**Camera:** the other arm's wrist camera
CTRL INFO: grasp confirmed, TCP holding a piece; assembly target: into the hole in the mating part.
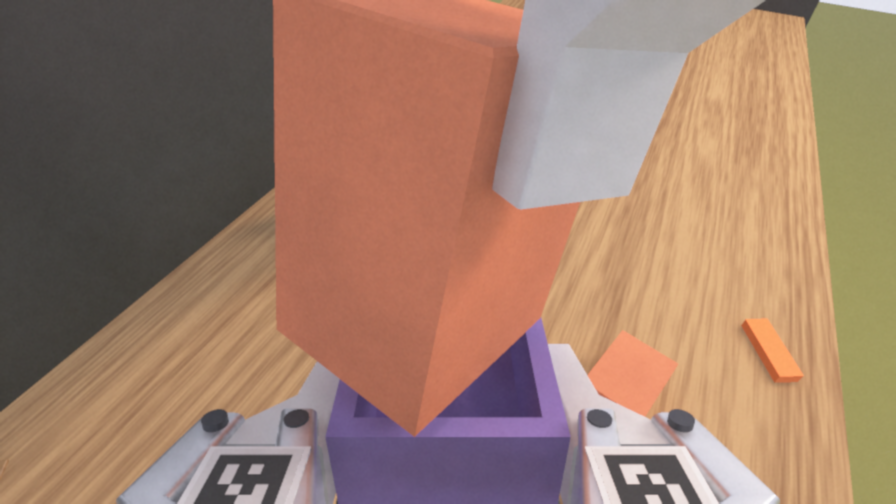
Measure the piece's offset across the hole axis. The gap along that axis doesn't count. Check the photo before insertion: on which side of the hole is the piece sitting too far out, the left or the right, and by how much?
The left, 6 mm
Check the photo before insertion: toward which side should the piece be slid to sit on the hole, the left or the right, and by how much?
The right, 6 mm
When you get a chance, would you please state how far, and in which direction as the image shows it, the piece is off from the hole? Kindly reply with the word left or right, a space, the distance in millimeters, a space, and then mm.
left 6 mm
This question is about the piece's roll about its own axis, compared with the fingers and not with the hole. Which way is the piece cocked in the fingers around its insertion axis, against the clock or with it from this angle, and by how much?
Against the clock, 26°
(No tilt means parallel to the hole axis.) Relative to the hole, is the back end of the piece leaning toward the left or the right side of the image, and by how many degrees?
Toward the right side, 10 degrees
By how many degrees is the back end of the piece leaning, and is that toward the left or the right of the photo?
10°, toward the right.
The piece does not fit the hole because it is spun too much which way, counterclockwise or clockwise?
clockwise
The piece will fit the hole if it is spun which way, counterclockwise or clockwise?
counterclockwise
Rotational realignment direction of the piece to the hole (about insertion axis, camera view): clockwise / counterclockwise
counterclockwise
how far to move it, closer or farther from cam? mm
farther, 5 mm
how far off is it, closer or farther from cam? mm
closer, 5 mm
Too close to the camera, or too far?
Too close.
